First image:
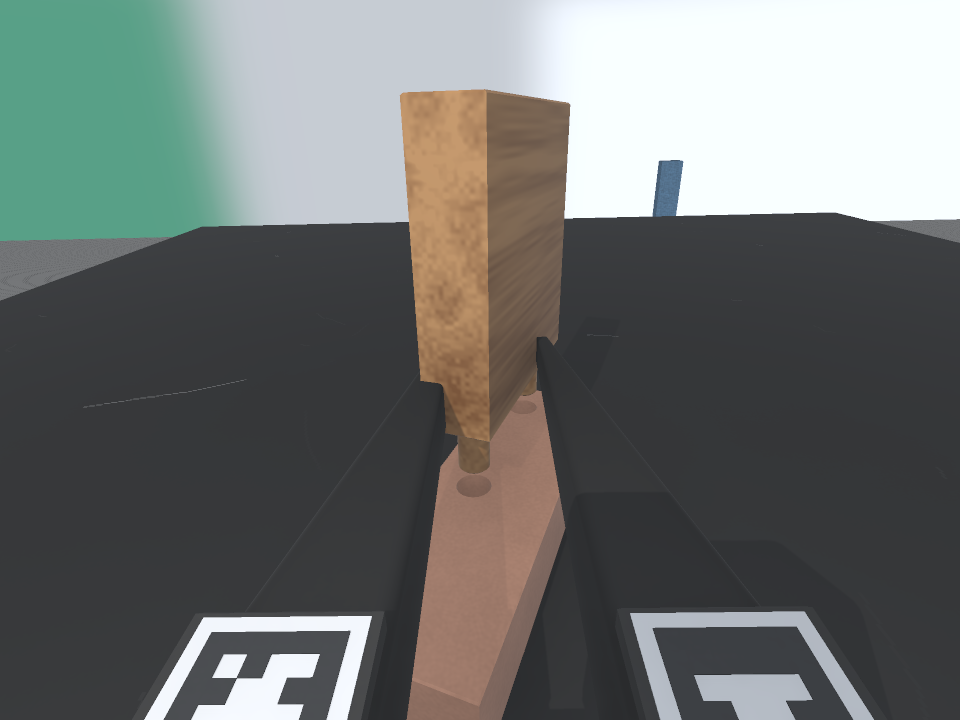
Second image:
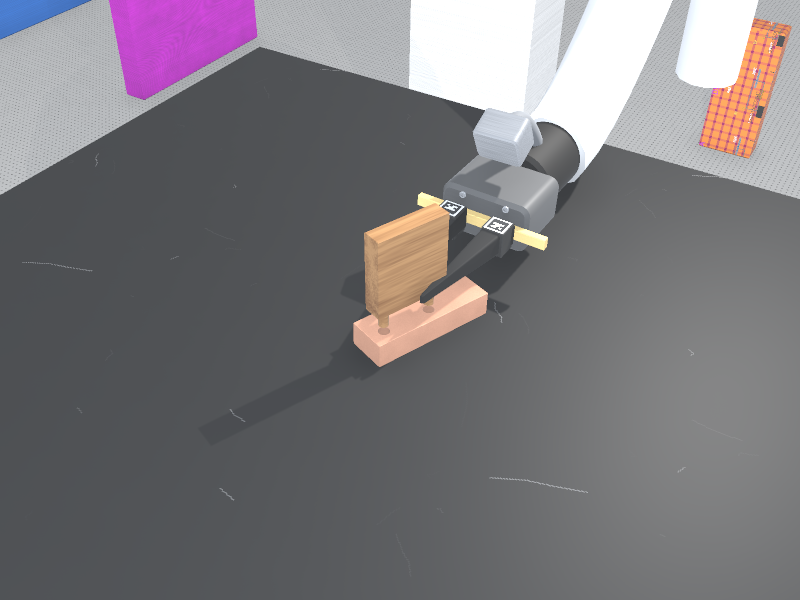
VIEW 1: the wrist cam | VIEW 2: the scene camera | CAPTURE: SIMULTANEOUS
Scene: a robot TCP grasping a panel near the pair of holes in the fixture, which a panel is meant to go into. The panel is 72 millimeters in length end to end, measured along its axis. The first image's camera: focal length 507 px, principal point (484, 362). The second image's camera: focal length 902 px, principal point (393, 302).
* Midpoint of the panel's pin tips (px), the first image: (502, 423)
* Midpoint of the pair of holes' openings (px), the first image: (501, 441)
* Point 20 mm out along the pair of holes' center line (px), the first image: (500, 371)
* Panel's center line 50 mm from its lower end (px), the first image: (502, 219)
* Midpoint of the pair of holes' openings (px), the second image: (406, 320)
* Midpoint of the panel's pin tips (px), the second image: (406, 313)
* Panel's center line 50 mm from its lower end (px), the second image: (407, 252)
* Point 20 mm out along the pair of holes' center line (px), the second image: (407, 296)
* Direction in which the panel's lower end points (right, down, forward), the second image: [0.00, 0.77, 0.64]
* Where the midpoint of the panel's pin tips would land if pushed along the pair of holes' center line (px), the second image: (406, 320)
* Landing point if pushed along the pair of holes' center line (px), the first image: (502, 441)
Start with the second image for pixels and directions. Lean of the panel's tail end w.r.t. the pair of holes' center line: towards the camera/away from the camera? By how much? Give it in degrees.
0°
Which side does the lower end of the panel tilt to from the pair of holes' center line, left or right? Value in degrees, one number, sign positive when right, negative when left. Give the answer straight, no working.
0
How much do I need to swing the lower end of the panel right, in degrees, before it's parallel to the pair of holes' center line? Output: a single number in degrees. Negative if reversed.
0
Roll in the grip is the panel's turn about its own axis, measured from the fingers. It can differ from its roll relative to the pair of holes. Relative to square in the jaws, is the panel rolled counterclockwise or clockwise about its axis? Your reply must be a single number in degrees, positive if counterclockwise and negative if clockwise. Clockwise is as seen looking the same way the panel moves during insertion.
-21
